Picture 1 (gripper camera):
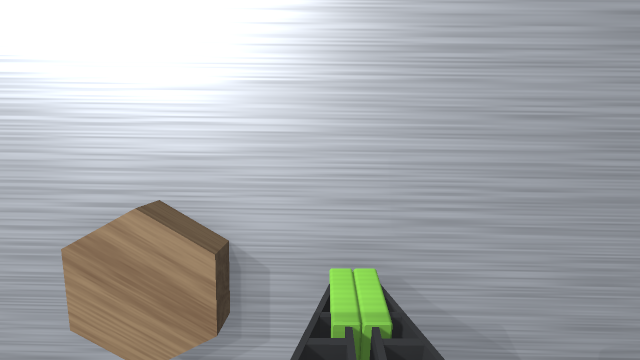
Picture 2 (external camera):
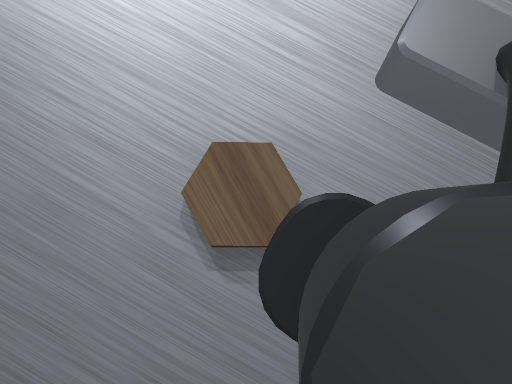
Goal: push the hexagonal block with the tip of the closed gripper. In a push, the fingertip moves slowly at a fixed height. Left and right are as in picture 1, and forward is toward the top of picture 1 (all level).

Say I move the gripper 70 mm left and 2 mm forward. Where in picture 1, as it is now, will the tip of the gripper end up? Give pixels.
[153, 284]

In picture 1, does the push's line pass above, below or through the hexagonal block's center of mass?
Through it

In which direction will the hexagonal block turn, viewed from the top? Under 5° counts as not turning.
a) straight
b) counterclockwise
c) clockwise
a
